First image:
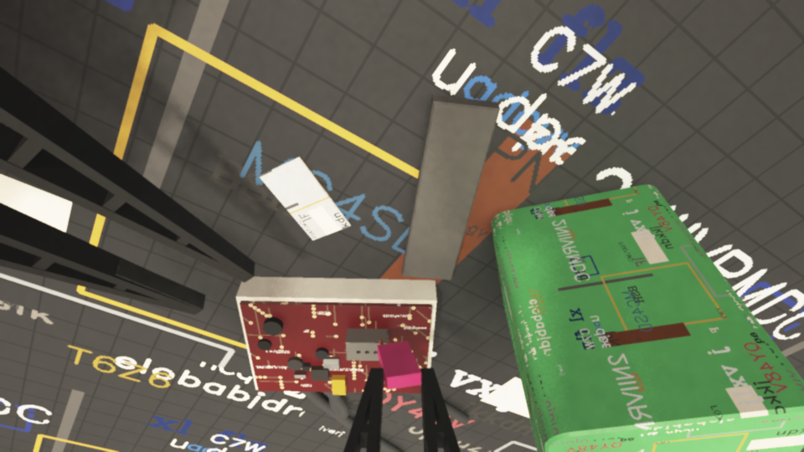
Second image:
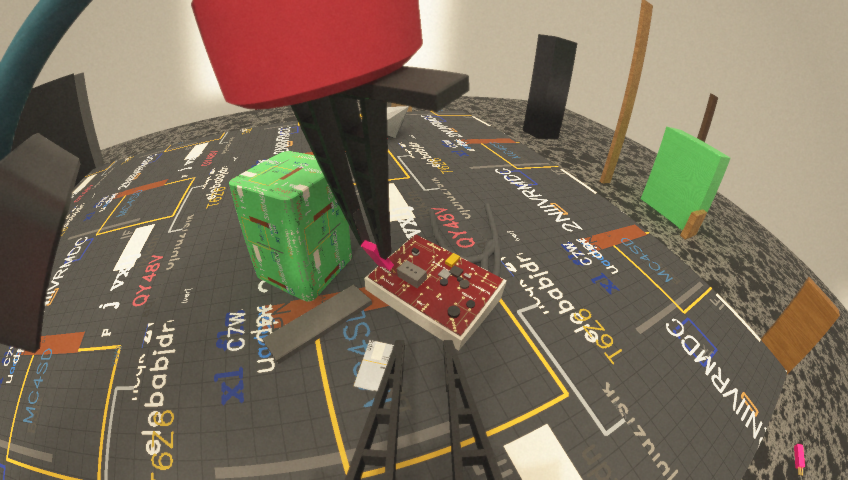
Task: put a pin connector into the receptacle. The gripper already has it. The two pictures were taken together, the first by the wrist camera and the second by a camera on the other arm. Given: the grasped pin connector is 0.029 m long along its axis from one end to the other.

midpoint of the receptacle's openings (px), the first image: [367, 352]
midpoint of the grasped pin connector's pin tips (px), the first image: [389, 338]
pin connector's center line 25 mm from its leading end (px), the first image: [402, 374]
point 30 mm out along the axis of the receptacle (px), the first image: [361, 418]
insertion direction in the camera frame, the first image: [-0.01, -0.52, 0.85]
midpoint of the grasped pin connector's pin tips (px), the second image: [390, 271]
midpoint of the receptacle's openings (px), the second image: [411, 269]
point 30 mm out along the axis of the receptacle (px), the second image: [408, 236]
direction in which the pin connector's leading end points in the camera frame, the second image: [0.36, 0.58, 0.73]
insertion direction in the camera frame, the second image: [0.03, 0.73, 0.69]
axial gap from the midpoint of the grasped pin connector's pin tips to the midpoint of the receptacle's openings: 2 mm
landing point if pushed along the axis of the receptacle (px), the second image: [391, 273]
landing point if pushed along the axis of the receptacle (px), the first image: [389, 334]
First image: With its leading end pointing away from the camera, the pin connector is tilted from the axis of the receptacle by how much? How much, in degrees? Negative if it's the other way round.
18.7
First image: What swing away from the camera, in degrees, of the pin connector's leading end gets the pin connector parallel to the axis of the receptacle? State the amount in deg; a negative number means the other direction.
-18.7
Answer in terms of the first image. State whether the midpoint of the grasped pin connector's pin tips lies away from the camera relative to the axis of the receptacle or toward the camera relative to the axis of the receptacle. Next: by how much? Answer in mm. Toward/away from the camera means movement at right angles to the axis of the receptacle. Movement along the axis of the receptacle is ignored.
toward, 11 mm
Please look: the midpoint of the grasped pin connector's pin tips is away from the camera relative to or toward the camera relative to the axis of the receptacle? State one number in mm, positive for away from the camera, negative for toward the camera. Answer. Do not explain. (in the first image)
-11
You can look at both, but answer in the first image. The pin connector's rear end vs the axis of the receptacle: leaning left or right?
right
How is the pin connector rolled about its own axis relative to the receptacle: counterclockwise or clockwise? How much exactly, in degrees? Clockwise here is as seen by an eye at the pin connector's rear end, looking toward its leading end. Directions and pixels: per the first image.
counterclockwise, 1.7°
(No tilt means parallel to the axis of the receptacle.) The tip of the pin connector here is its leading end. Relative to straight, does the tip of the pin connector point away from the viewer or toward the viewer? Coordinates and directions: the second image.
away
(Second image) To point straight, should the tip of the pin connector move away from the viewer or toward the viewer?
toward
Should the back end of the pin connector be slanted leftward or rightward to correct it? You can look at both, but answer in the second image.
It should be slanted rightward.
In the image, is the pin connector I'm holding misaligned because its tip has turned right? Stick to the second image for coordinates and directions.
Yes
